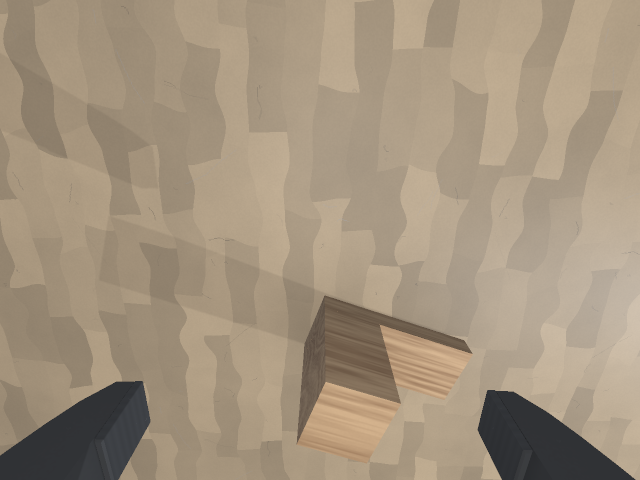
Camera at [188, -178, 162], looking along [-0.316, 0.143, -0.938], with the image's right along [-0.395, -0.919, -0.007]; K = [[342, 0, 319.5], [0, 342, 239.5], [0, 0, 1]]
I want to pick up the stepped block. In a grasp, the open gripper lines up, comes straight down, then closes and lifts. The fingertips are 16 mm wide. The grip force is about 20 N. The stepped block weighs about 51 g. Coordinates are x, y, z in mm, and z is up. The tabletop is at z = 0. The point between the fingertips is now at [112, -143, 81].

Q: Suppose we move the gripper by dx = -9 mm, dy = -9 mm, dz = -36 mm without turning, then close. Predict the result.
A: It slips out as the fingers close.
